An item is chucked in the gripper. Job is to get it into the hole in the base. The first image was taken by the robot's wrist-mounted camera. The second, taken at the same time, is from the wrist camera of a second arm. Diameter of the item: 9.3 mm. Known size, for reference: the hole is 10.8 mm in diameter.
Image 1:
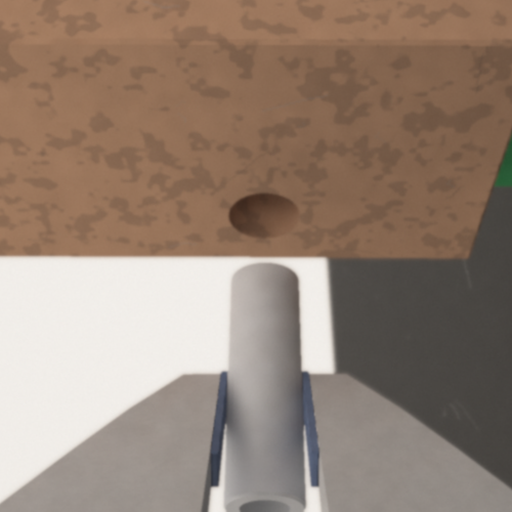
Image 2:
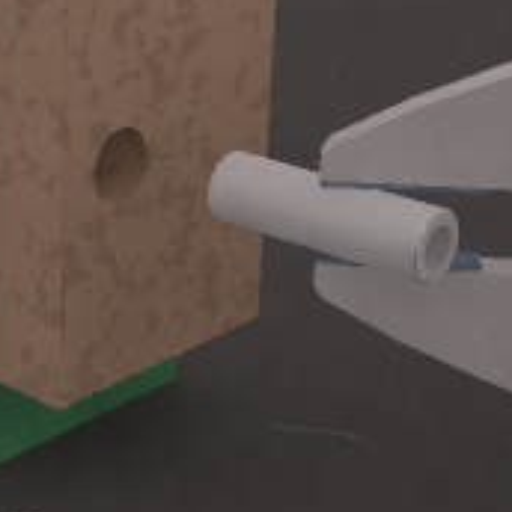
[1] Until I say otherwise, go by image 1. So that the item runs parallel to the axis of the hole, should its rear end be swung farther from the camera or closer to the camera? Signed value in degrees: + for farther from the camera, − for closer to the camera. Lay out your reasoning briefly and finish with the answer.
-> If it were straight, the item would be seen about 55° from end-on
It's seen about 55° from end-on
Its rear end leans 55 - 55 = 0°
Answer: 0

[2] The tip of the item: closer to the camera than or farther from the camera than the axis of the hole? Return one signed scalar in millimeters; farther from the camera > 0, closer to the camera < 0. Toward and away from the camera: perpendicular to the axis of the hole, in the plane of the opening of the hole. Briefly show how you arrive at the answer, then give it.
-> Image 1: tip at (265,282), hole at (264,216)
Image 2: tip at (231,185), hole at (121,166)
Let g be the gap along the axis, d the offset away from image 1's camera, and s the offset to the right in image 1
s ≈ 0.1 mm
In image 1 it looks 8.9 mm out along the axis: 0.77 g + 0.63 d = 8.9
In image 2 it looks 14.3 mm out along the axis: 0.78 g - 0.57 d + 0.27 s = 14.3
Solving: g = 15.1 mm, d = -4.4 mm
Answer: -4.4
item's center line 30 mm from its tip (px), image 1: (264,504)
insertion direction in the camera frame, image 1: [0.00, -0.78, 0.63]
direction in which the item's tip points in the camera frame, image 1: [0.00, -0.78, 0.63]
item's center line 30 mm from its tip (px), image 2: (434,246)
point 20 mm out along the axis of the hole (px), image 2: (239,202)
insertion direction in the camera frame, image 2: [-0.66, -0.25, 0.70]
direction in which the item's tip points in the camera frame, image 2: [-0.66, -0.25, 0.70]
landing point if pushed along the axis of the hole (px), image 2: (143,159)
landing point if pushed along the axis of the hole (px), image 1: (265,197)
